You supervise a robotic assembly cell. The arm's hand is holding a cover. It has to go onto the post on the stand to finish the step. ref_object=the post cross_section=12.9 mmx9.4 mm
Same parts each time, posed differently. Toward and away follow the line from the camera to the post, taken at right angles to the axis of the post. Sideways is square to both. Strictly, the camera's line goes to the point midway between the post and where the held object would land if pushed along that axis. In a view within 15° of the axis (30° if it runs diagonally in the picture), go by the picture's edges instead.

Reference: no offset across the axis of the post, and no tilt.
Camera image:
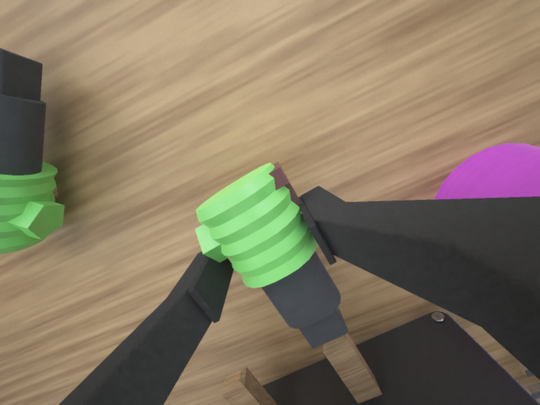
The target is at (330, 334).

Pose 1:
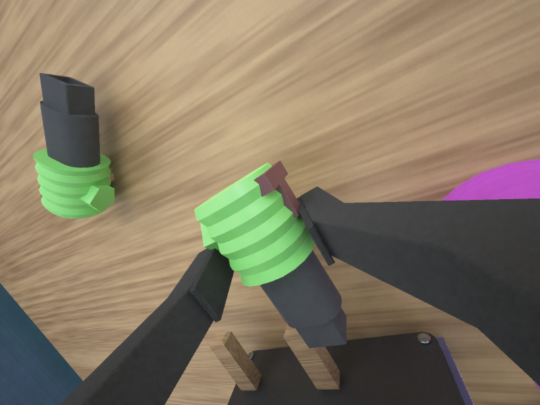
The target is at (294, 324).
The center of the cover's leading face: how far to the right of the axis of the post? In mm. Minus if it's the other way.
+12
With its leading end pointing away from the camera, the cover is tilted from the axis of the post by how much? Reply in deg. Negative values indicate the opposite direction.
0
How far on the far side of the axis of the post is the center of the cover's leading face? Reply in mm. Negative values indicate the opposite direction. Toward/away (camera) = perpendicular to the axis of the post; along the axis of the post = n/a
-18
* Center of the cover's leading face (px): (328, 331)
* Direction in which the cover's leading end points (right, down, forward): [0.52, 0.83, 0.19]

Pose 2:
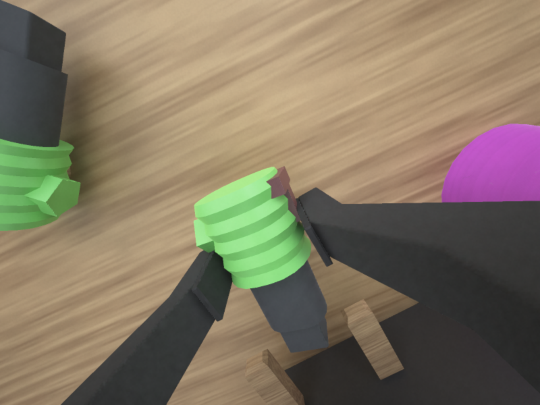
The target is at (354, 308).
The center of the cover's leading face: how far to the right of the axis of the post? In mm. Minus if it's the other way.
-25
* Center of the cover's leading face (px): (309, 335)
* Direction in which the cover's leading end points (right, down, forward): [0.40, 0.88, 0.24]

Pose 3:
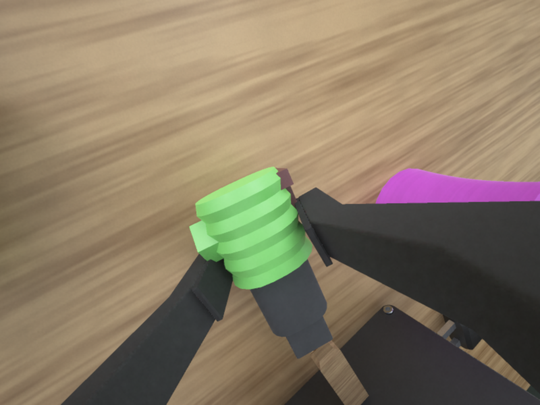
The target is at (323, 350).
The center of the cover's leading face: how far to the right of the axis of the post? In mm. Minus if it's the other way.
-2
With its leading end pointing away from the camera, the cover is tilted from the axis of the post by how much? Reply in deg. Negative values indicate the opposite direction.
-4
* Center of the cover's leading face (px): (309, 337)
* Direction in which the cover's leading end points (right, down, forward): [0.41, 0.89, 0.23]

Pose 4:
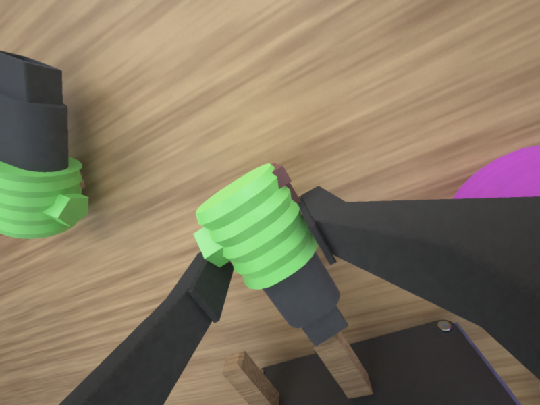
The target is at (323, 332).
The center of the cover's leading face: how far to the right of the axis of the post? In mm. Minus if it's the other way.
+3
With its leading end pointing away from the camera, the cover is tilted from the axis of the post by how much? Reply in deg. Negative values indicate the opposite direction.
+2
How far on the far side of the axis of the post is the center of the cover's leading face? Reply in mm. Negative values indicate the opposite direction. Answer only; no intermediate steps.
-1
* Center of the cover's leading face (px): (325, 324)
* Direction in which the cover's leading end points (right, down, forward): [0.51, 0.81, 0.27]

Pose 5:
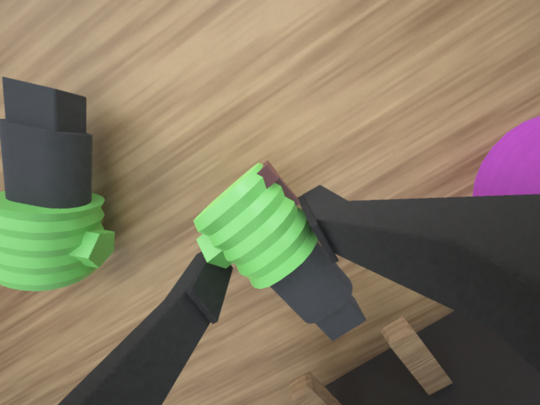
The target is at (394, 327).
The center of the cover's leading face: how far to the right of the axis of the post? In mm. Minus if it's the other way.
-15
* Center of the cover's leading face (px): (343, 318)
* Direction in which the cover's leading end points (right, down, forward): [0.64, 0.74, 0.21]

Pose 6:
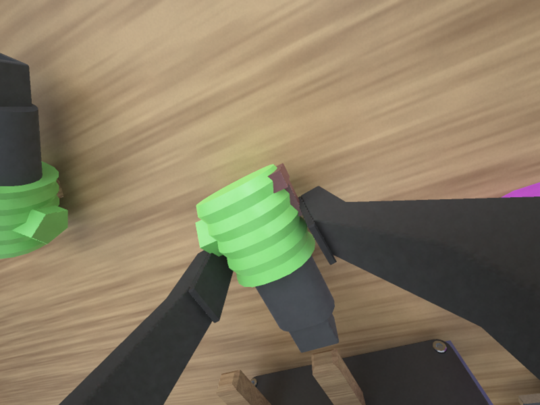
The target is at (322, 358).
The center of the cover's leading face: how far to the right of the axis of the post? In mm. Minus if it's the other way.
+4
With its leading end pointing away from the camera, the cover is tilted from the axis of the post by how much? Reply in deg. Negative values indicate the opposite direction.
-6
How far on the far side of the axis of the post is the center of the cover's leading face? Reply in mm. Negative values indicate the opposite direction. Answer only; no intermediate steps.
+1
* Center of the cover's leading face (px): (318, 334)
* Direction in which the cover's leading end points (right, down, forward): [0.45, 0.87, 0.22]

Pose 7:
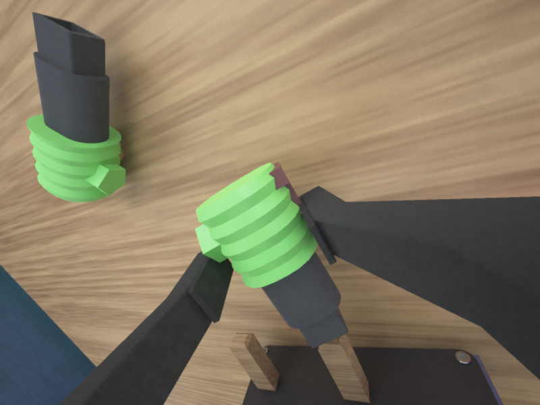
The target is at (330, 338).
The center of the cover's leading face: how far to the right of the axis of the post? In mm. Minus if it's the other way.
+1
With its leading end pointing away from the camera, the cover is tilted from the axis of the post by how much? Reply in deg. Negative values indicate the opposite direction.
-3
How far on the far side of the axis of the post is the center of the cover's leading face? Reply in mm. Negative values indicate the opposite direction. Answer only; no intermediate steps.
-2
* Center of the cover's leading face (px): (326, 327)
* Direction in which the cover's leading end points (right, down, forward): [0.51, 0.83, 0.24]
